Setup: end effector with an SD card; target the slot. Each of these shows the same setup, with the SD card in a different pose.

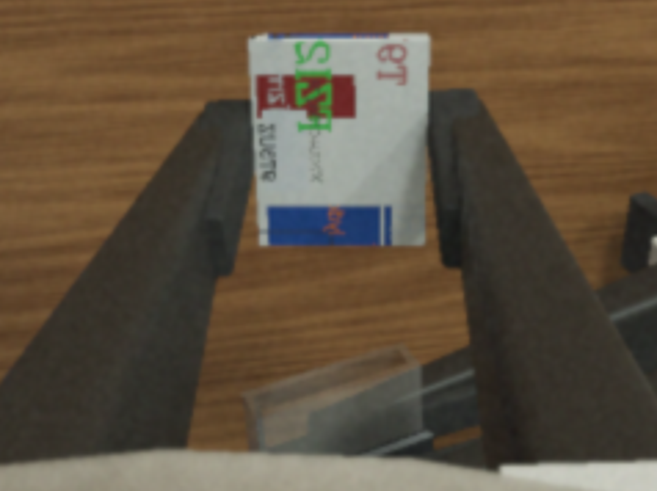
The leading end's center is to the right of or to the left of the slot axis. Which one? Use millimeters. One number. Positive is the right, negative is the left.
2.7
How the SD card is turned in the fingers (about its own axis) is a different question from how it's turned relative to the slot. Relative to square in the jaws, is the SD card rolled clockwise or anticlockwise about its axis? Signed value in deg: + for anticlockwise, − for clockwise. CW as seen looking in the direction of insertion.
0.0
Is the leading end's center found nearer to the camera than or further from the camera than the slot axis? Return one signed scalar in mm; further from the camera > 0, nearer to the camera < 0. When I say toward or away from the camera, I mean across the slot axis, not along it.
-4.9
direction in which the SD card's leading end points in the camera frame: [0.02, 0.91, 0.42]

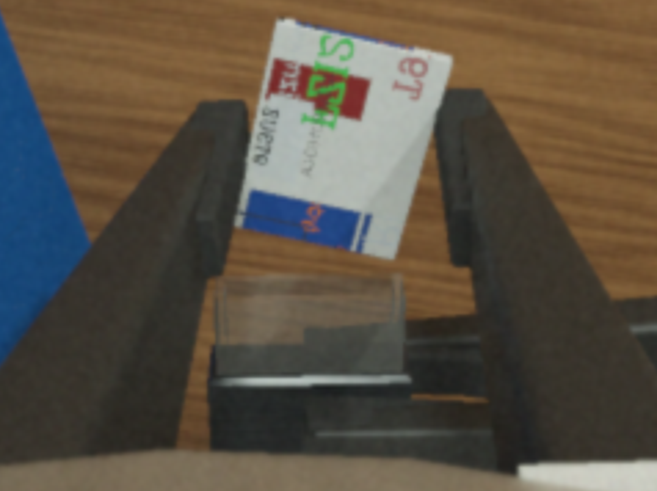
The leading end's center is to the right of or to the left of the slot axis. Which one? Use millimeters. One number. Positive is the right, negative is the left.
0.6
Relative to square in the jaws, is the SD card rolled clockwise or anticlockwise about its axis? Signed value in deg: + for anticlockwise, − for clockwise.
0.3
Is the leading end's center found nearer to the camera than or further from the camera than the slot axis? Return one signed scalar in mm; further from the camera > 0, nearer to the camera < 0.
-2.7
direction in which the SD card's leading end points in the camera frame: [-0.22, 0.89, 0.40]

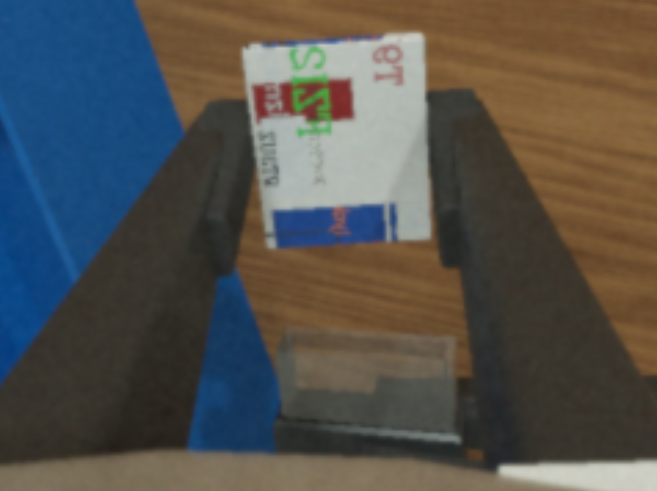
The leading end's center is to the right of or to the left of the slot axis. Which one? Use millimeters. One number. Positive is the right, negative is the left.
-1.5
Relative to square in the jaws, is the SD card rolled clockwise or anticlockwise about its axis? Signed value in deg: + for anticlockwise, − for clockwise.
1.4
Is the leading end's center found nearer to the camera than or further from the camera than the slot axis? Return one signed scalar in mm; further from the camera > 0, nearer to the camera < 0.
-6.4
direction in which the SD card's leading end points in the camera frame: [0.07, 0.88, 0.47]

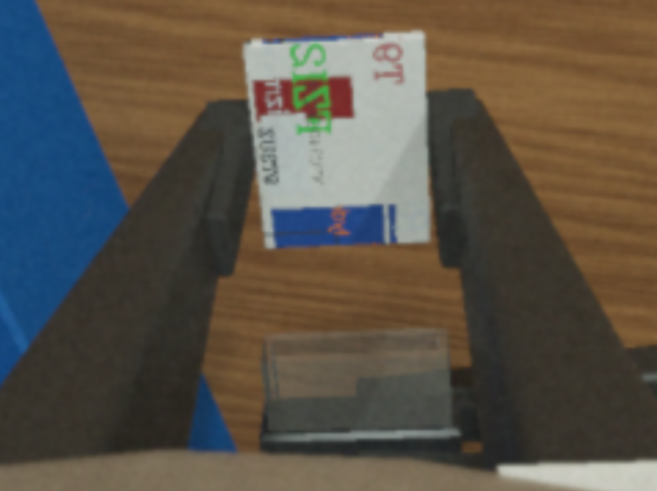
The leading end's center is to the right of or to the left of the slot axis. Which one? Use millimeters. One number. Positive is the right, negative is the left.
0.0
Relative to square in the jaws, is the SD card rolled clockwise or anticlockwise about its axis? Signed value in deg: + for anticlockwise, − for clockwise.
0.0
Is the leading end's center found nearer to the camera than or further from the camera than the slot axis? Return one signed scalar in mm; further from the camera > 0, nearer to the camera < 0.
0.0
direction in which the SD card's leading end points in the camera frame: [0.06, 0.90, 0.44]

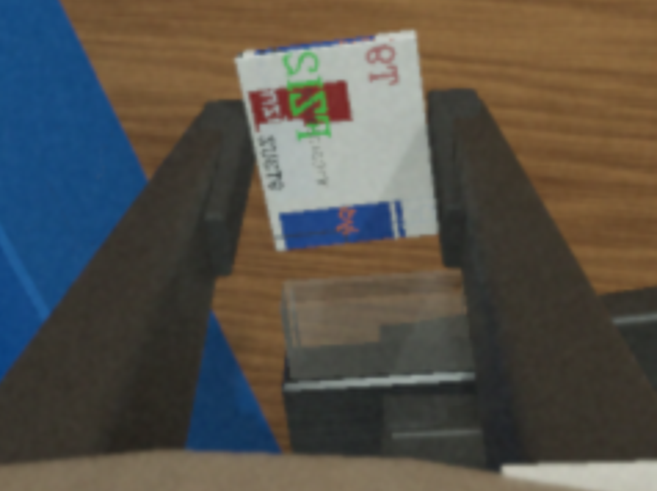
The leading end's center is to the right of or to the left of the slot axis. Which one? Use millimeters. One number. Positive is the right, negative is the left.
-2.0
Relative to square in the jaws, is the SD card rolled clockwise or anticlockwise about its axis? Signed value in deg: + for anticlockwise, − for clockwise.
0.2
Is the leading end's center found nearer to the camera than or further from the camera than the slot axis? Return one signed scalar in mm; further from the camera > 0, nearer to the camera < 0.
0.7
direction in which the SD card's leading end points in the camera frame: [0.14, 0.86, 0.49]

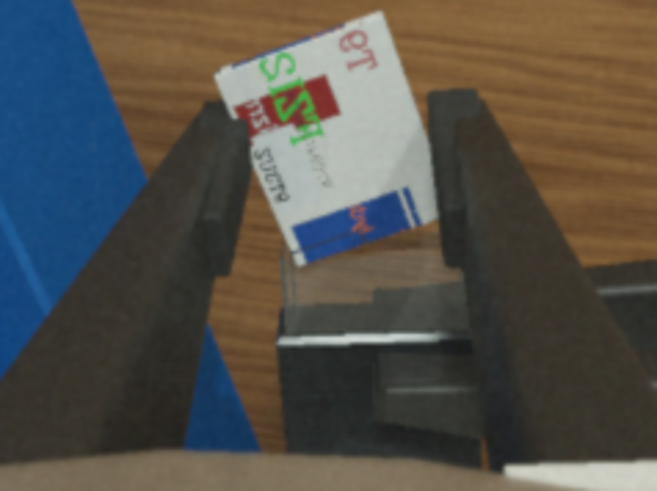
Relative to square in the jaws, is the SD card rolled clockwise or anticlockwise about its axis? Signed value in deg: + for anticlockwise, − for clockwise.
4.6
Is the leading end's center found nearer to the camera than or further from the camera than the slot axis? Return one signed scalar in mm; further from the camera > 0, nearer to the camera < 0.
-4.4
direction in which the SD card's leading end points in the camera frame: [0.34, 0.86, 0.39]
